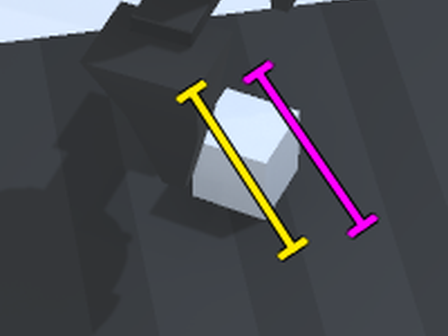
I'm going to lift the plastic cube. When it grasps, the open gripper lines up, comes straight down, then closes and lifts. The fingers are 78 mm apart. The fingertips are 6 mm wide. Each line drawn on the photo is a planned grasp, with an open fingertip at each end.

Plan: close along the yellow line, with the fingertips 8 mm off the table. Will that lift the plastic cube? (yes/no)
yes
